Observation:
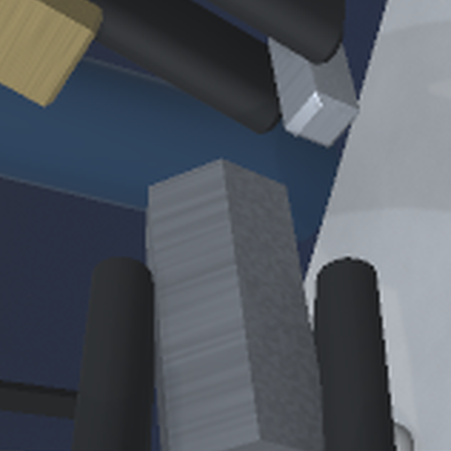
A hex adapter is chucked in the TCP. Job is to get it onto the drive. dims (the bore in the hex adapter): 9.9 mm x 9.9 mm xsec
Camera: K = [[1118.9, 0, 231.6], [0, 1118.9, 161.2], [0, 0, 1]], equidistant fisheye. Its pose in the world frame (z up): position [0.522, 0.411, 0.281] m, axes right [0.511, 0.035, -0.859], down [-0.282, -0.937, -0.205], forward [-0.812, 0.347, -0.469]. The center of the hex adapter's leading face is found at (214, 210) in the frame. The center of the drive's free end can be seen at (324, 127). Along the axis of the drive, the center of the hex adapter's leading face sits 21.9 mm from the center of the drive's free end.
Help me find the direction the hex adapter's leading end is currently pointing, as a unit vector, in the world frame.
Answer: [-0.40, 0.91, -0.08]
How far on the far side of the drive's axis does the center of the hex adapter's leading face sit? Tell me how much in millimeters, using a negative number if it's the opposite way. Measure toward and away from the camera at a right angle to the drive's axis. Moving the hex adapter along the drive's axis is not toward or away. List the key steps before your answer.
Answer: Leading end at (214, 210), drive at (324, 127)
Gap along the axis ≈ 21.9 mm
Pushed straight on, it lands at (202, 109)
Its miss has a component of 37.6 px nearer to the camera
Scale that way ≈ 4.48 px/mm
Offset = 37.6 / 4.48 = 8.4 mm
Answer: -8.4
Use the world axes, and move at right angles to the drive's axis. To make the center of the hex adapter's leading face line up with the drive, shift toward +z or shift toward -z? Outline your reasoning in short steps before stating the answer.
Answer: Move to the right ≈ 19.0 mm, along [0.58, 0.18, -0.79]
Move further from the camera ≈ 8.4 mm, along [-0.70, -0.39, -0.60]
z: 19.0 × -0.79 + 8.4 × -0.6 = -20.0 mm
Answer: -z
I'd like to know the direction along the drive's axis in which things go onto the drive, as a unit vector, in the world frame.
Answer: [-0.42, 0.90, -0.10]
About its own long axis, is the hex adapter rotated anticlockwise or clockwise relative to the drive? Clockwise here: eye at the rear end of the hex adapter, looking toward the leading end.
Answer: clockwise
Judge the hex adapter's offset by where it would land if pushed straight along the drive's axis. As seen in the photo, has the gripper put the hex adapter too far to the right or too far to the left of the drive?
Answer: It has put it too far to the left.
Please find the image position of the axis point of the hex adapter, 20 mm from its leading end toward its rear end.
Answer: (227, 322)
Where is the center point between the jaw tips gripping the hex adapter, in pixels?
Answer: (234, 301)
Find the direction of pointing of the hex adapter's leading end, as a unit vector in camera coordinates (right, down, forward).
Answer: [-0.10, -0.72, 0.68]
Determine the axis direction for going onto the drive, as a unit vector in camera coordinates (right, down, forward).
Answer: [-0.10, -0.70, 0.70]
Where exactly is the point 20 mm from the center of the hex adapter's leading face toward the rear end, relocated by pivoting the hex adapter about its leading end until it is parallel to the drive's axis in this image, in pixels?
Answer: (227, 320)
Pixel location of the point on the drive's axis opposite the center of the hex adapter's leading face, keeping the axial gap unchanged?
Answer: (346, 226)
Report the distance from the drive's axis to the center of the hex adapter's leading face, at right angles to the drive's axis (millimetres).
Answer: 20.7 mm
